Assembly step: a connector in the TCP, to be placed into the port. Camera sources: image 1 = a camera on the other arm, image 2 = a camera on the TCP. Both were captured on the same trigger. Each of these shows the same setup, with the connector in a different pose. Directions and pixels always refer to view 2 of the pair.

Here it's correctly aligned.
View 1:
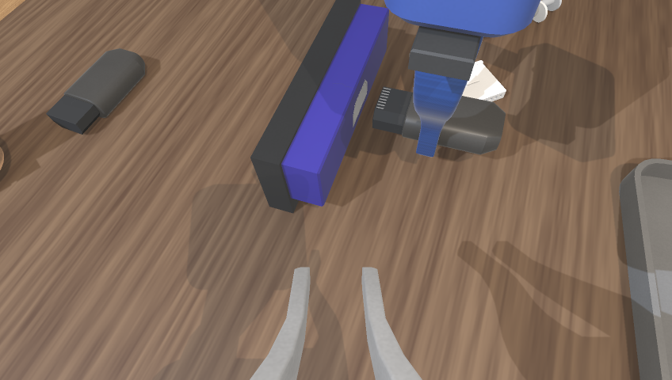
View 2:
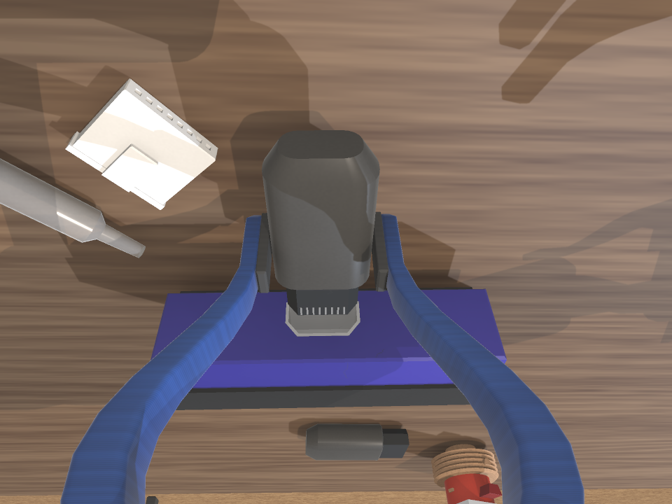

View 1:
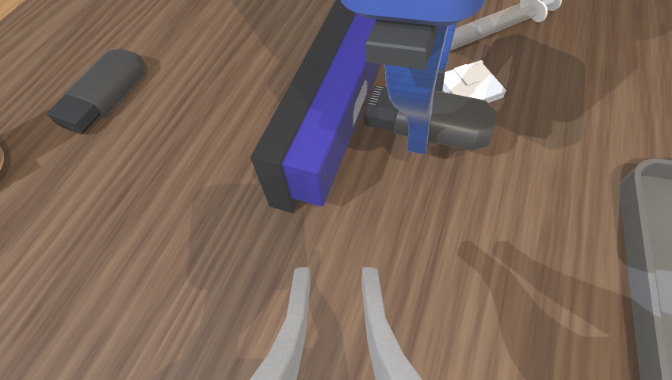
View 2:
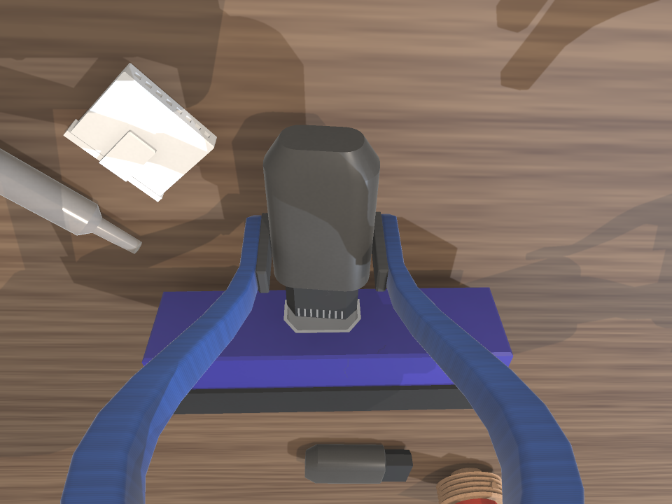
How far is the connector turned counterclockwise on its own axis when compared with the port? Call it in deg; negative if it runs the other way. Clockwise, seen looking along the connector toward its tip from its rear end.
-5.8

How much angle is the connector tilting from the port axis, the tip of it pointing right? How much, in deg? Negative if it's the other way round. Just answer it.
-0.4
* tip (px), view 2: [322, 304]

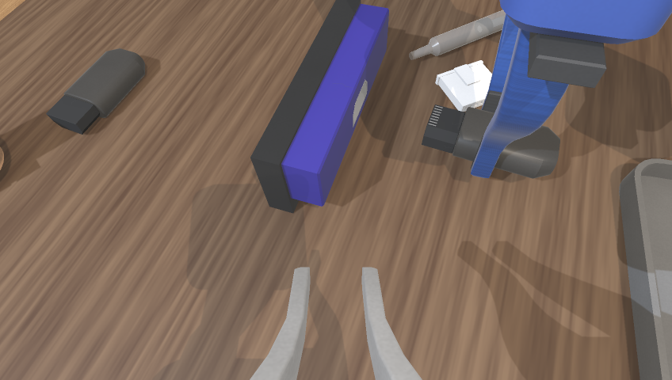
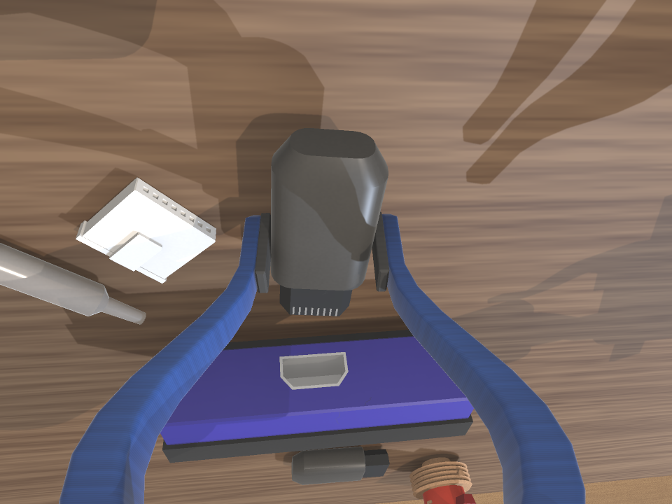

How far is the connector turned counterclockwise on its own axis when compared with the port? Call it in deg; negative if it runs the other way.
-4.7

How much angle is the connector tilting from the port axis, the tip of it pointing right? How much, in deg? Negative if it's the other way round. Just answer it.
-3.5
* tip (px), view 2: [314, 302]

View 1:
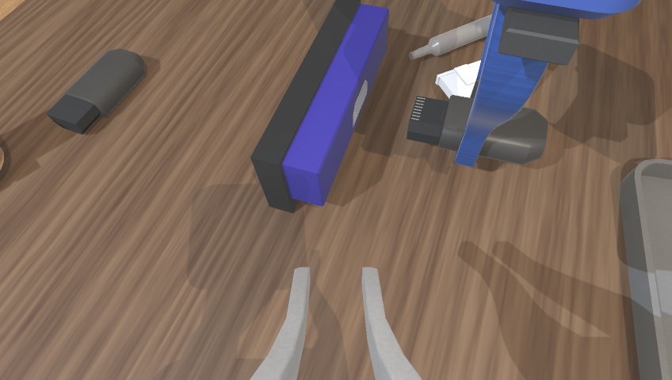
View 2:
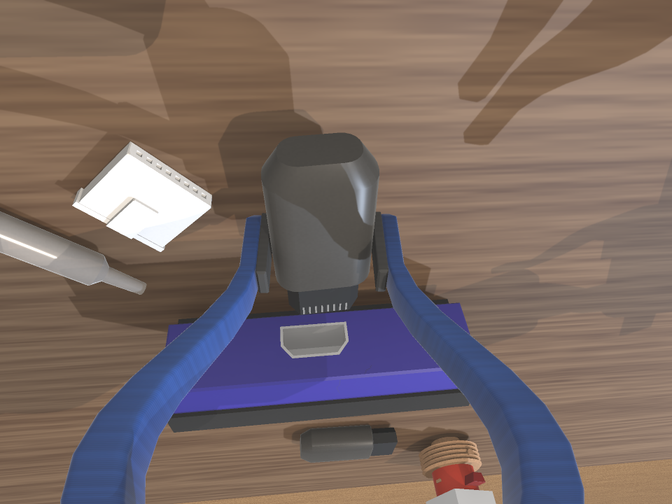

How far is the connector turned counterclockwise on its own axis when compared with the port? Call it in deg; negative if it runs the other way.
2.1

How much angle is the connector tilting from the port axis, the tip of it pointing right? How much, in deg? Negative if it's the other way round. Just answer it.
0.3
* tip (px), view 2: [323, 298]
